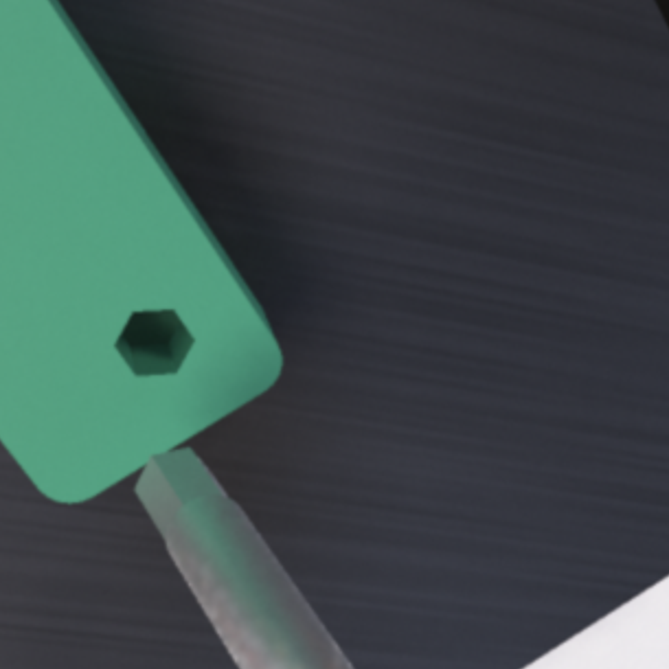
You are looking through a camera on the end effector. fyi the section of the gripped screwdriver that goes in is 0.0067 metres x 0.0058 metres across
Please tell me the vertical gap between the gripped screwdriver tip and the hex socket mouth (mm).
9.3
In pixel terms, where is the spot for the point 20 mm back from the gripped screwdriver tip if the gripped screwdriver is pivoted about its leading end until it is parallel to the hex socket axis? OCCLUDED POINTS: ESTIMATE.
[195, 584]
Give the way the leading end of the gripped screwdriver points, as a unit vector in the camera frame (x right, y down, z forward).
[-0.47, -0.38, 0.79]
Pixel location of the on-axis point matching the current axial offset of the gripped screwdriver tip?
[163, 379]
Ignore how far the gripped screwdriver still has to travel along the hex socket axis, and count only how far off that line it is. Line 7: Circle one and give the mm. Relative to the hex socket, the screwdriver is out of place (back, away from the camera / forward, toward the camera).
Back, away from the camera, 9.2 mm
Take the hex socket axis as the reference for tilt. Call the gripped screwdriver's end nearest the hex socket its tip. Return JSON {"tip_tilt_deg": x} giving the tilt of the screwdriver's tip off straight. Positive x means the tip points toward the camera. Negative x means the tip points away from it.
{"tip_tilt_deg": 5.1}
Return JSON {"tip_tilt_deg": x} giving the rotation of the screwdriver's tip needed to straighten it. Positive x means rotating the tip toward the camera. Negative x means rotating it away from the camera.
{"tip_tilt_deg": -5.1}
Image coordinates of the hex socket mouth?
[154, 342]
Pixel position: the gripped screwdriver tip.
[171, 479]
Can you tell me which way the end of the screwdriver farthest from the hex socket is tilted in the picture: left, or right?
Right
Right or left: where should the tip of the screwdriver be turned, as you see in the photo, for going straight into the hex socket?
right
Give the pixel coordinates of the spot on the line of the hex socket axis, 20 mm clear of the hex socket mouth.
[175, 427]
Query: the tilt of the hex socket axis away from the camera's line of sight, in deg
20.2
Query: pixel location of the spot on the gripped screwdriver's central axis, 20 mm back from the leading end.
[244, 590]
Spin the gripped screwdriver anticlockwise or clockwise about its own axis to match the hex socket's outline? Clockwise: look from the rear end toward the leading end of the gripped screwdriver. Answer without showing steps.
clockwise
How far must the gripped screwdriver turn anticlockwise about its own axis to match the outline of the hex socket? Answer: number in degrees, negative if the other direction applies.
-3.1
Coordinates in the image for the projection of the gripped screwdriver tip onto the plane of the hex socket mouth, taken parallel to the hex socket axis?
[162, 438]
